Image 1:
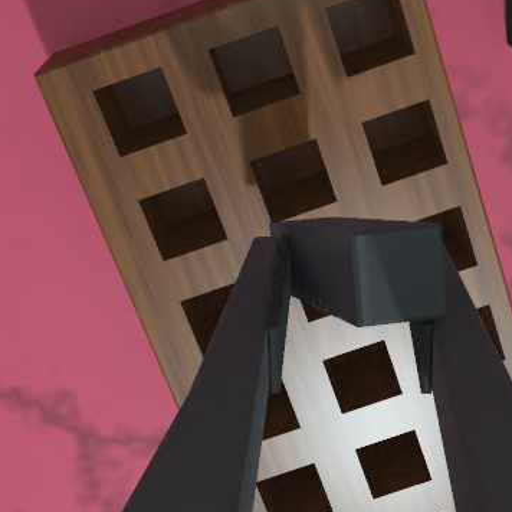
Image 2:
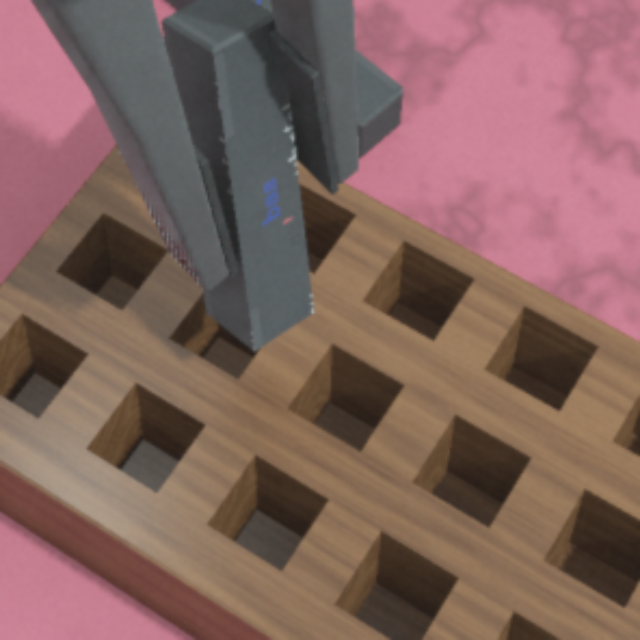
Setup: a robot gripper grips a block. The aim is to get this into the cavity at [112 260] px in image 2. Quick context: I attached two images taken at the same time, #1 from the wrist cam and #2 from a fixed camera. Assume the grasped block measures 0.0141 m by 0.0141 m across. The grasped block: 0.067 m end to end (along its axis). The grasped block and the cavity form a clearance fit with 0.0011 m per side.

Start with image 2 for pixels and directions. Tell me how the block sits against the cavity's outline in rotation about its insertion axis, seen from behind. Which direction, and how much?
Clockwise, 16 degrees
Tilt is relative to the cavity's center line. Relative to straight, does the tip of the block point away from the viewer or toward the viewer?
toward
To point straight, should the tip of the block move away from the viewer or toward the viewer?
away
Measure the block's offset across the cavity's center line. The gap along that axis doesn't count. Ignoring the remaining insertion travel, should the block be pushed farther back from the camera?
Yes.
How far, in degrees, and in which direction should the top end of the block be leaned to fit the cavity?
3° to the right
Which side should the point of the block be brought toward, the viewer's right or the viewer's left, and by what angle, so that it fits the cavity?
The viewer's left, 3°
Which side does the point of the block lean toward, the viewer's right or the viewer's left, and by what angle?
The viewer's right, 3°
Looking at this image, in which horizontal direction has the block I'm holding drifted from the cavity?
To the right.
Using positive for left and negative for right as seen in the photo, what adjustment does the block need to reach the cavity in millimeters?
+27 mm
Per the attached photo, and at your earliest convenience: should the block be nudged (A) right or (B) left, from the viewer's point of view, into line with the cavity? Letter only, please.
B
